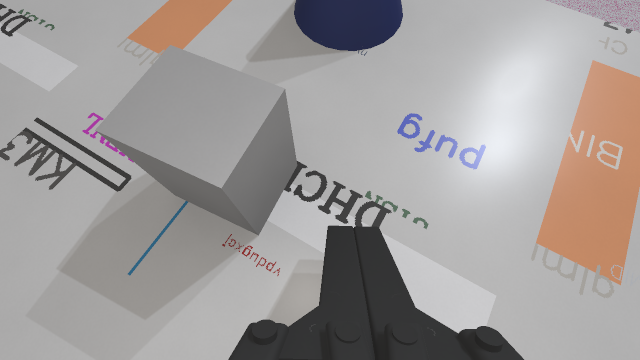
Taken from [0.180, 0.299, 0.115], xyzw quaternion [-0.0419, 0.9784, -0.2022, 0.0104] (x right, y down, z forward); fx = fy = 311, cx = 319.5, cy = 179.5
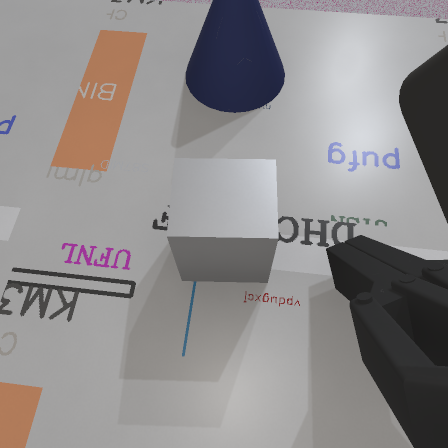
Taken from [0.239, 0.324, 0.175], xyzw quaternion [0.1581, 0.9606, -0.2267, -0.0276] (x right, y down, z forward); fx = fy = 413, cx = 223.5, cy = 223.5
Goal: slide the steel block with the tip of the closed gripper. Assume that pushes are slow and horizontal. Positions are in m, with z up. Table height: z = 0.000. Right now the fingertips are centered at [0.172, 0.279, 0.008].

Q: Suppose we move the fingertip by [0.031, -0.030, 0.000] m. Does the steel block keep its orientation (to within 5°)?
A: No.

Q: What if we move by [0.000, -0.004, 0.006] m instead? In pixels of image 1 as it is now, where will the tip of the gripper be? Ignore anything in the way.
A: [354, 235]

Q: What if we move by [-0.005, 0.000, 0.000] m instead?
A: [365, 253]

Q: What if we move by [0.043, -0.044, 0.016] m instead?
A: [240, 108]
